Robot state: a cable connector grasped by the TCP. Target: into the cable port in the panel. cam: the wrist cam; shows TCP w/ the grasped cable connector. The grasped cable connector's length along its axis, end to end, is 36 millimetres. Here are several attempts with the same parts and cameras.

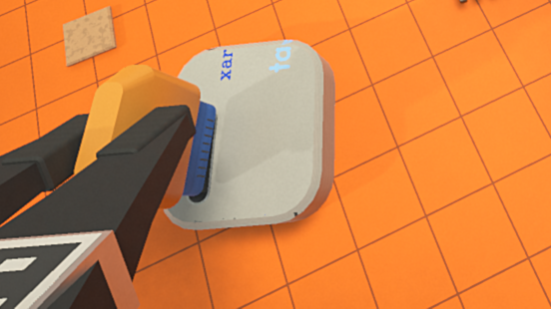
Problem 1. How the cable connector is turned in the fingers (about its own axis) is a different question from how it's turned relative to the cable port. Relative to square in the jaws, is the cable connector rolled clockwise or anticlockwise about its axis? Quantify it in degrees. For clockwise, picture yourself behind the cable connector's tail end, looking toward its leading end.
4° clockwise
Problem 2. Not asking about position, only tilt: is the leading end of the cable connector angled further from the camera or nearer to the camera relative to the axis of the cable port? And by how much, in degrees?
0°

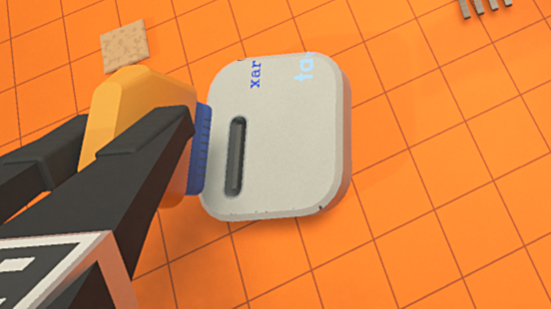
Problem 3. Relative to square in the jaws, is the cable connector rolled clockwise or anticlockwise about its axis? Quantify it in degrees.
0°
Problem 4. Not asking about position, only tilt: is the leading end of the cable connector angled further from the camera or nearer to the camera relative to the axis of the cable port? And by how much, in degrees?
0°

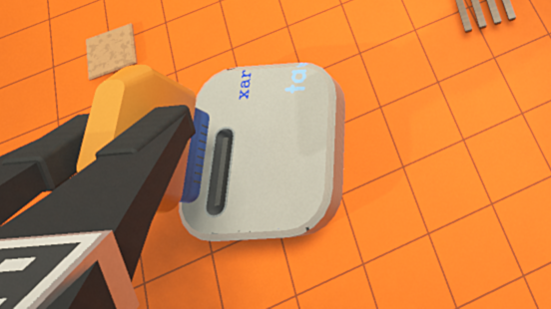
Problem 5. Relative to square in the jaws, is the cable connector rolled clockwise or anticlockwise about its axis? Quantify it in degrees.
1° anticlockwise
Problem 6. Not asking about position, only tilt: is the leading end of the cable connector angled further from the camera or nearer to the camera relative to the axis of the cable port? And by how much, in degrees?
0°

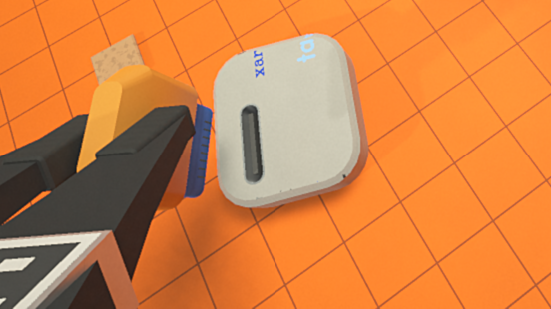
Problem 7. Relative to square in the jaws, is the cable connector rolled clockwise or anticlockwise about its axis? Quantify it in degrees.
0°
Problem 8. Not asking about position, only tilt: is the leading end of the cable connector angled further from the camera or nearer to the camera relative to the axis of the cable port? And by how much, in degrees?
0°

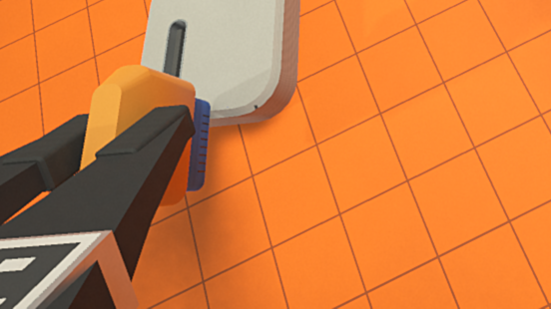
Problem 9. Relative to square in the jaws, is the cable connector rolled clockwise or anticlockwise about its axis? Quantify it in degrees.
0°
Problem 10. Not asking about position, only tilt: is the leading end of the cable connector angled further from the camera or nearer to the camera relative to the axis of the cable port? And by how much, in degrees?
6° further

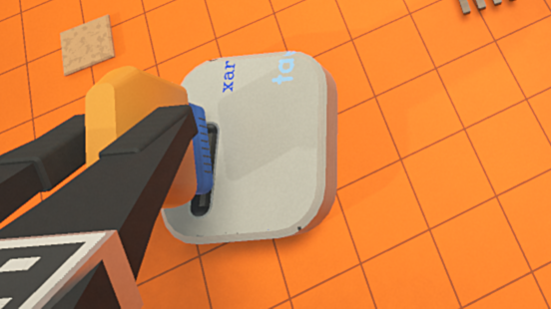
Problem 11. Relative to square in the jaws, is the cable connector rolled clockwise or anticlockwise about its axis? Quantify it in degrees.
13° anticlockwise
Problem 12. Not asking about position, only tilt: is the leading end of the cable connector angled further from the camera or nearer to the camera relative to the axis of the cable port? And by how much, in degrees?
0°

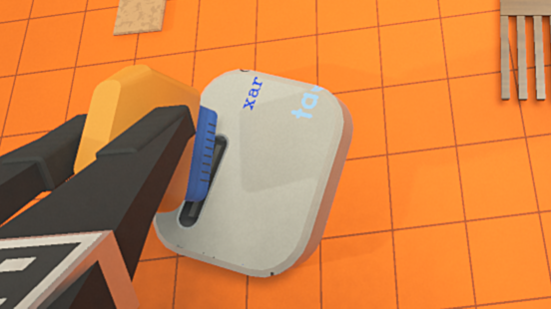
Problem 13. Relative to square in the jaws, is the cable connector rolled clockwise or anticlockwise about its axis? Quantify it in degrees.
0°
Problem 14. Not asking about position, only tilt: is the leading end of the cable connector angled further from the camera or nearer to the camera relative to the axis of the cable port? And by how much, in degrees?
4° nearer

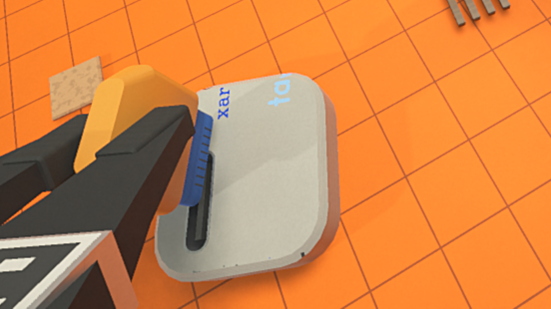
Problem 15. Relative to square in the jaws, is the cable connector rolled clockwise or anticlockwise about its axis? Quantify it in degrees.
0°
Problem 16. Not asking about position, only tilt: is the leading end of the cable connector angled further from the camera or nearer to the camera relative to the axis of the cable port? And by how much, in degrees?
0°
